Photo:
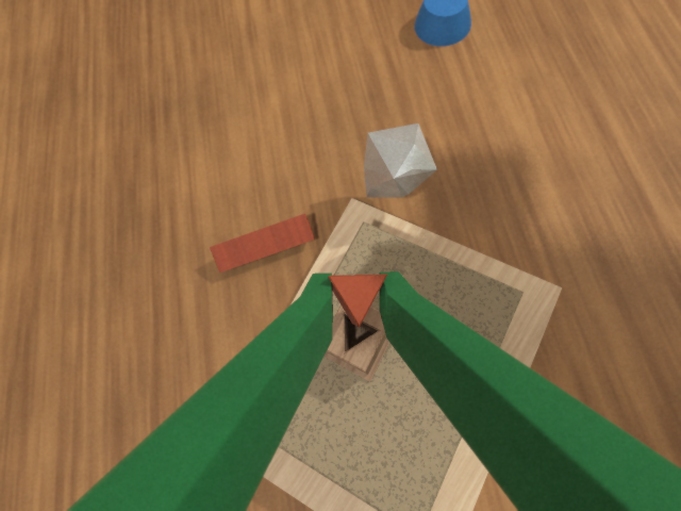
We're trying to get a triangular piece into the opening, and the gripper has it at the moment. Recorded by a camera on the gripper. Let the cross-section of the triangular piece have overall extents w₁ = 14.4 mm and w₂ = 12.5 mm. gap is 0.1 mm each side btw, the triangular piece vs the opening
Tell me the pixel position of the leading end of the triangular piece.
(351, 300)
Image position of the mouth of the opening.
(355, 331)
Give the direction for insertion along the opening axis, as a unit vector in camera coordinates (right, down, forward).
[0.13, 0.33, 0.93]
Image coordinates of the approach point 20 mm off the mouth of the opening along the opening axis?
(350, 321)
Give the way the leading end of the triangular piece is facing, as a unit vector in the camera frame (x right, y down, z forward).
[0.00, 0.14, 0.99]
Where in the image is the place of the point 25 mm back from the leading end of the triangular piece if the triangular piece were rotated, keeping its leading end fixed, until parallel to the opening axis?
(343, 280)
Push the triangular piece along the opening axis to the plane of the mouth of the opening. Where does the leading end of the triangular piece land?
(354, 306)
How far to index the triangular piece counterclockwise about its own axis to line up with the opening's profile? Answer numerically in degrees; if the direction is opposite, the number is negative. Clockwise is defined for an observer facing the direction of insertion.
-29.0
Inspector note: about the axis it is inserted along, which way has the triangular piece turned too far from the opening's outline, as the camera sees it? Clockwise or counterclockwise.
counterclockwise
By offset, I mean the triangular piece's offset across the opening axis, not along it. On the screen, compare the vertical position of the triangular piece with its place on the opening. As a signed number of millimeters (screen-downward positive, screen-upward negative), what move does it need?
+9.6 mm
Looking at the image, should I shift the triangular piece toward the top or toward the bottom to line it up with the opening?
Shift it toward the bottom of the image.
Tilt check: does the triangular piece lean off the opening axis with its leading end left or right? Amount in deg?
6.9° left
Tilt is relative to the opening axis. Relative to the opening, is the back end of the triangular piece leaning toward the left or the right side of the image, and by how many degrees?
Toward the right side, 6.9 degrees
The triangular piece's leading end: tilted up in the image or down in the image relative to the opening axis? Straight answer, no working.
Up
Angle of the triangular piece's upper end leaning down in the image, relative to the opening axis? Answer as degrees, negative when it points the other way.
11.7
